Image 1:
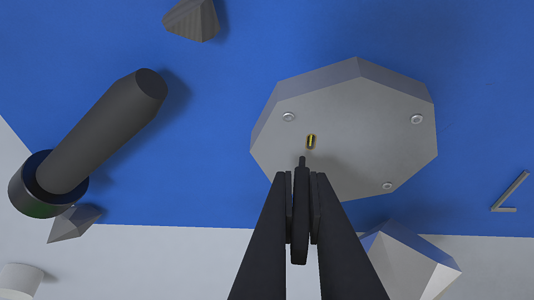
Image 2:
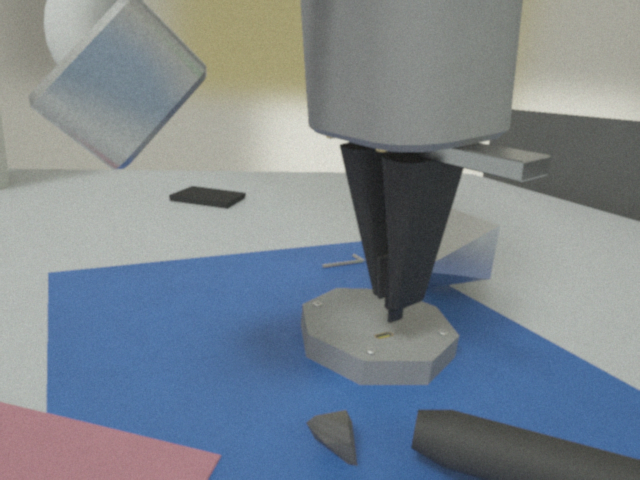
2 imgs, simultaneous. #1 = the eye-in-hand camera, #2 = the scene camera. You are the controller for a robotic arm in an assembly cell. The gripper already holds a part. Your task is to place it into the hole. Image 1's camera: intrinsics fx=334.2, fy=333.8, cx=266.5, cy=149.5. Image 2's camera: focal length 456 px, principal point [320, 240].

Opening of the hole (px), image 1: [310, 142]
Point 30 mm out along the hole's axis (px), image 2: [392, 276]
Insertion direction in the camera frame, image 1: [0.04, -0.75, 0.66]
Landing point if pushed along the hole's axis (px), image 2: [392, 338]
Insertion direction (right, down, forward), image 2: [-0.08, 0.95, 0.31]
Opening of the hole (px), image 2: [383, 335]
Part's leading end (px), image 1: [301, 163]
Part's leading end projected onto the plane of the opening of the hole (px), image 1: [301, 145]
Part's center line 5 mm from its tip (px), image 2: [395, 310]
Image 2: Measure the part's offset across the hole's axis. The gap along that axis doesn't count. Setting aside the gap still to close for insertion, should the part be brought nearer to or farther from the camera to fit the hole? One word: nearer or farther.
farther
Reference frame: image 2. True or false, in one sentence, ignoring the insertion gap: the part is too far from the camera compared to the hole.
False, it is not too far from the camera.
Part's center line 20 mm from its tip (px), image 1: [300, 202]
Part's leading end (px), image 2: [394, 320]
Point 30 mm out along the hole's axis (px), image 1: [315, 204]
